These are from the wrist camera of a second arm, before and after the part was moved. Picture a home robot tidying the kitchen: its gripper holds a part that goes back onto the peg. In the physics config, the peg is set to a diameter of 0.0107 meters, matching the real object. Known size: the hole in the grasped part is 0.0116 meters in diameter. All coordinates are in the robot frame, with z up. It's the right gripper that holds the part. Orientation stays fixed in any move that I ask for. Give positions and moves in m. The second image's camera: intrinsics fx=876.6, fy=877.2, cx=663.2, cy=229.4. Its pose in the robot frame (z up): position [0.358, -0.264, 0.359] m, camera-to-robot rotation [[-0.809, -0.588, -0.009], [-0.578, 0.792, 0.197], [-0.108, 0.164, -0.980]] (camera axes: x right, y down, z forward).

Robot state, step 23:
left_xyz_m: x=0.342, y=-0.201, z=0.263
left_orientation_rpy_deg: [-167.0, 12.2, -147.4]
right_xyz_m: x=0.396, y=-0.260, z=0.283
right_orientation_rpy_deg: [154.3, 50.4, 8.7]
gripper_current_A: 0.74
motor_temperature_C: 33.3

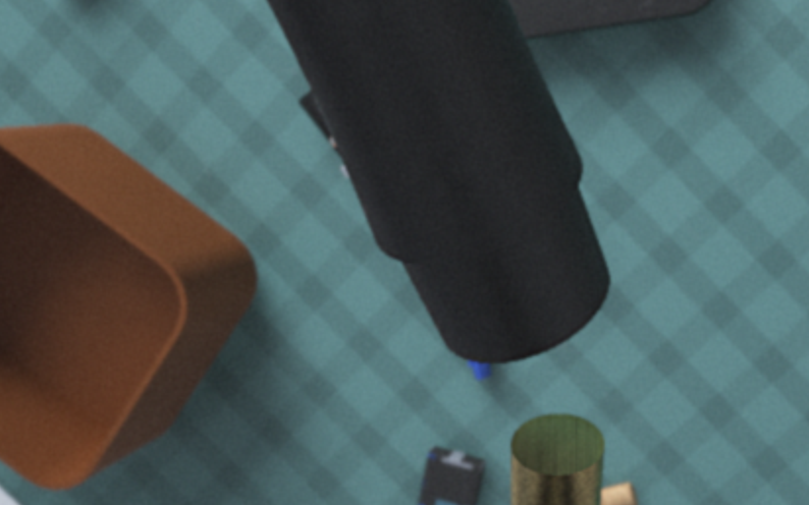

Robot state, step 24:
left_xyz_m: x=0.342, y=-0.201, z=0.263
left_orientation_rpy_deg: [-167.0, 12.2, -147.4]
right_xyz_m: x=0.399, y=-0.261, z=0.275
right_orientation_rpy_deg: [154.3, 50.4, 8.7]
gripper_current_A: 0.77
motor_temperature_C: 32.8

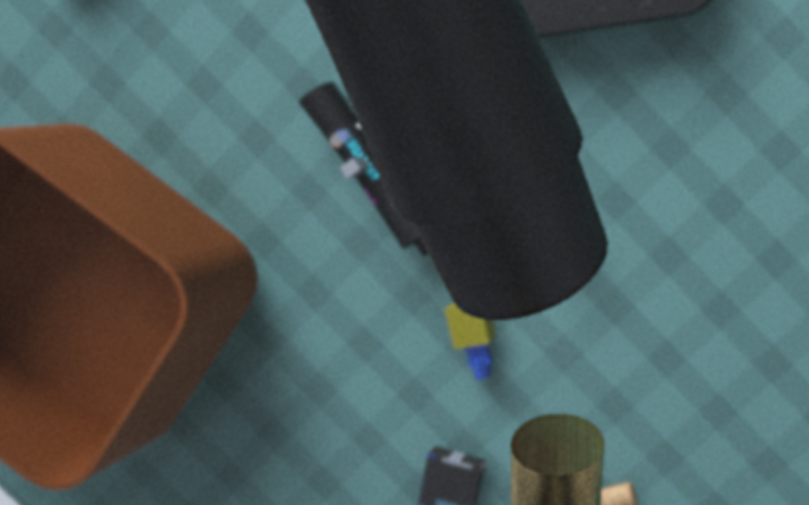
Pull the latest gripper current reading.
0.77 A
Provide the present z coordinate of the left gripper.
0.263 m
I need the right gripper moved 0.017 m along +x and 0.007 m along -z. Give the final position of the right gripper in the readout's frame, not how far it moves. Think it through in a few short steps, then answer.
Now at x=0.399, y=-0.261, z=0.275
Move by x=0.017, y=0.000, z=-0.007
x: 0.399 + 0.017 = 0.416
y: -0.261 + 0.000 = -0.261
z: 0.275 - 0.007 = 0.268
So: x=0.416, y=-0.261, z=0.268
